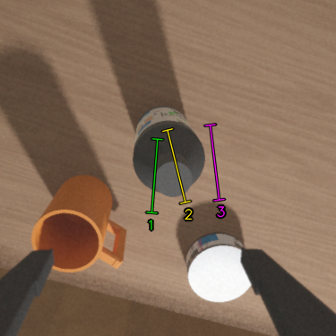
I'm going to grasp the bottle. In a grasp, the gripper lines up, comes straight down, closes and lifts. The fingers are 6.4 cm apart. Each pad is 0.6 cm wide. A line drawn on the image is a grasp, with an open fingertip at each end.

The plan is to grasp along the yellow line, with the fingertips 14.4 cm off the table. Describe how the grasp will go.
It's held firmly, and lifts cleanly.
